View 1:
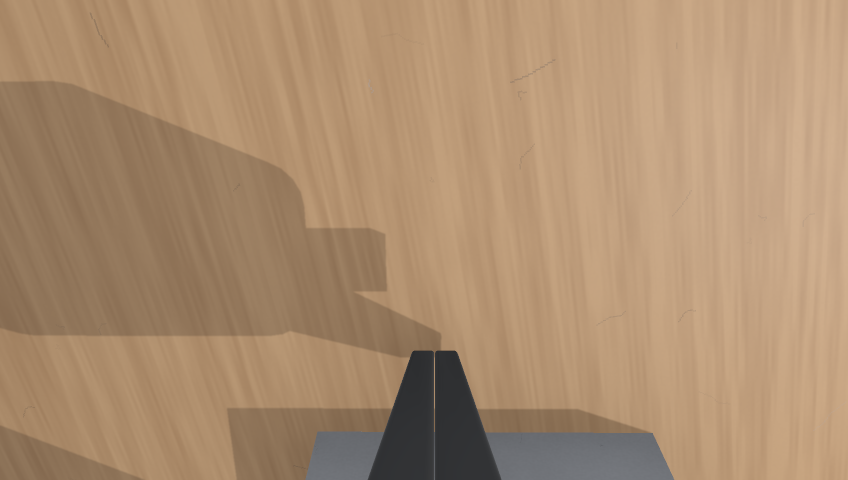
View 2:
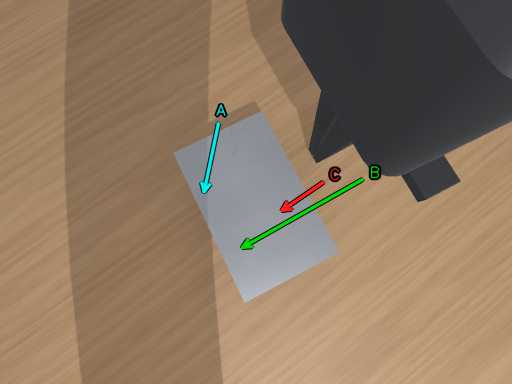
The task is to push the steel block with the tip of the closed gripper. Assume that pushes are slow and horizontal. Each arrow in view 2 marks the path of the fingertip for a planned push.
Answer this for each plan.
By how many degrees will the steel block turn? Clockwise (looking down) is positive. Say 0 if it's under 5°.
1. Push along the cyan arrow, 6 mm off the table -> -25
